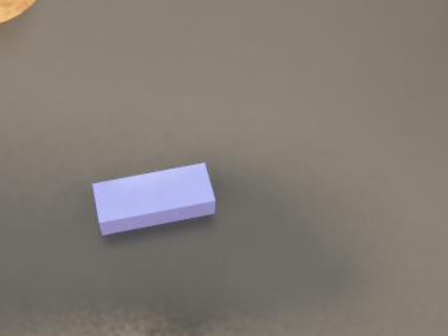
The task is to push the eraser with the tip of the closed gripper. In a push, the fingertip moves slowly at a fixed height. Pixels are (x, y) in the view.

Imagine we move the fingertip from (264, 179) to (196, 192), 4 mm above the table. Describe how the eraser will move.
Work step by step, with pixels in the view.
In the view, it goes mostly left.
The center of mass is at (153, 198).
The push's line passes through the center of mass.
Pushing left, through the center of mass, slides it with almost no turn.
Answer: It slides along with almost no turn.
